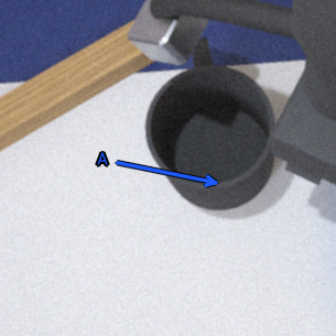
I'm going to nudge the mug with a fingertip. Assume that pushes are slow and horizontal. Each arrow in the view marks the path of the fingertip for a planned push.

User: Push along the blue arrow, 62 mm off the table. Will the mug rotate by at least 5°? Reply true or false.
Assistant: true
